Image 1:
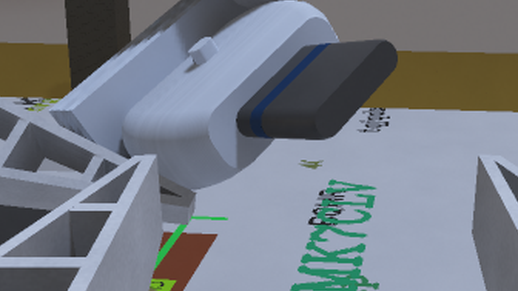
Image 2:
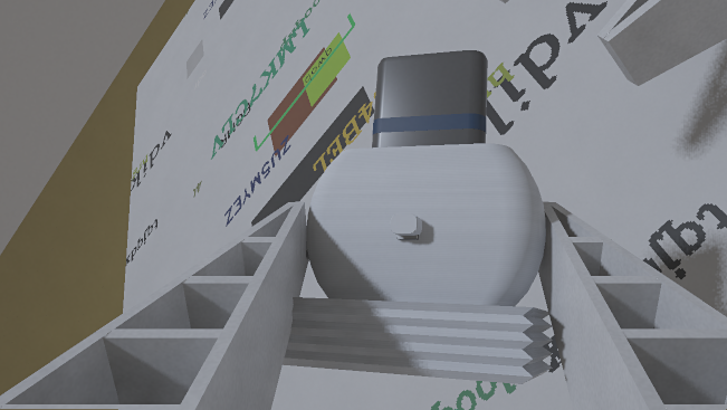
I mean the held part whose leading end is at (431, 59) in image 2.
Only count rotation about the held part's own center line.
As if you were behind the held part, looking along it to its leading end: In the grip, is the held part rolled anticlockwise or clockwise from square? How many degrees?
18° anticlockwise
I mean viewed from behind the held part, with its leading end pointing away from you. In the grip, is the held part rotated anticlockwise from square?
Yes
